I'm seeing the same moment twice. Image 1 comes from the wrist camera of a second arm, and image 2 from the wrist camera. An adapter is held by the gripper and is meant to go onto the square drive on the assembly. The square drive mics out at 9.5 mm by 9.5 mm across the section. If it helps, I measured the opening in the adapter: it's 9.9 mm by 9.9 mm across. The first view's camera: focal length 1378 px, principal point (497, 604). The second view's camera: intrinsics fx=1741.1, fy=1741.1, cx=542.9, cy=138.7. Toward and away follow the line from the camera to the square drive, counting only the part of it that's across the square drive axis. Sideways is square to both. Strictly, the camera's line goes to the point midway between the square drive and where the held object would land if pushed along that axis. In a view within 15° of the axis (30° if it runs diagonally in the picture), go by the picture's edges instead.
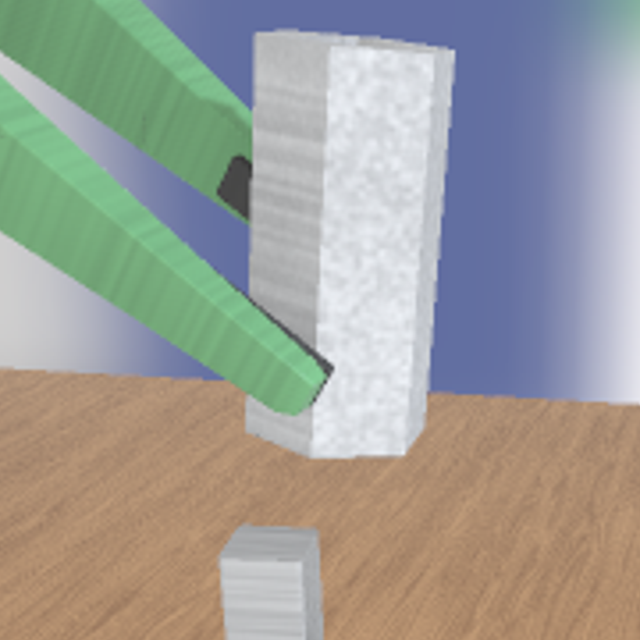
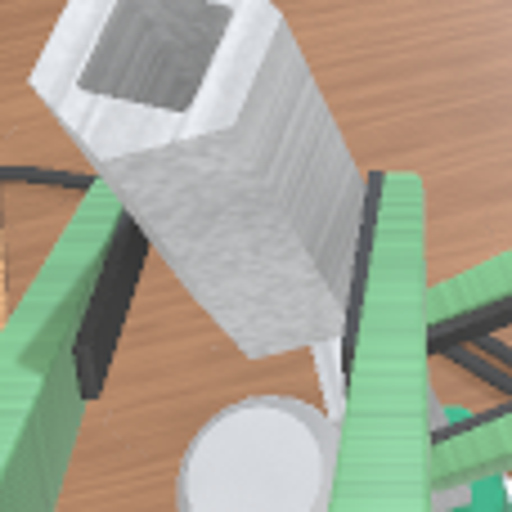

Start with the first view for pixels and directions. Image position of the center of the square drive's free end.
(269, 542)
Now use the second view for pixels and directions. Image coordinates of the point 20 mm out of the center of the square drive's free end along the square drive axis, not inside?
(327, 301)
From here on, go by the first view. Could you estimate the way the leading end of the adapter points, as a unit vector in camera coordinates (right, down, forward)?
[-0.10, 0.90, 0.42]
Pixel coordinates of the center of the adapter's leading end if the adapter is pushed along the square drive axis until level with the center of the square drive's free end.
(341, 534)
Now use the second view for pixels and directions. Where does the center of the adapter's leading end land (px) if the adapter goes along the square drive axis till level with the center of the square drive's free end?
(315, 308)
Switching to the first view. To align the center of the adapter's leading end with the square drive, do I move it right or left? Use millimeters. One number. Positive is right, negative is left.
-8.3
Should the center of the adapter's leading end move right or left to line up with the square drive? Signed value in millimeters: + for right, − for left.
-8.3
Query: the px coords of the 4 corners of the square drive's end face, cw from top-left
(239, 524), (319, 528), (300, 562), (216, 558)
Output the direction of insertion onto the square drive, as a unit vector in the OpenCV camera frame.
[-0.01, 0.90, 0.44]
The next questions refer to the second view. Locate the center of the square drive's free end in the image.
(364, 366)
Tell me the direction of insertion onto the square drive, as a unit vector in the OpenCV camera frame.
[0.08, 0.42, 0.91]
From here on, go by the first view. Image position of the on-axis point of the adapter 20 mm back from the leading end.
(346, 250)
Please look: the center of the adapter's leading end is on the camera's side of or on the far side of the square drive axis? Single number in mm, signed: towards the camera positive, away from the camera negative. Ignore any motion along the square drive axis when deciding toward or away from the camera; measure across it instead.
-1.4
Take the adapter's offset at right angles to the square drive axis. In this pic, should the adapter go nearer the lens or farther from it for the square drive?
Nearer
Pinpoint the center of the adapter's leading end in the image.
(337, 431)
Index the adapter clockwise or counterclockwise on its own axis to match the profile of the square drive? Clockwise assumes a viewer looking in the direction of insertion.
counterclockwise
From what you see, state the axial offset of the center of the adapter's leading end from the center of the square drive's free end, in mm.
12.5
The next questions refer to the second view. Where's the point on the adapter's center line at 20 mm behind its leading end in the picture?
(231, 171)
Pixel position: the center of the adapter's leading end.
(290, 266)
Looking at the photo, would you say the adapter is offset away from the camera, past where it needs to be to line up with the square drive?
Yes
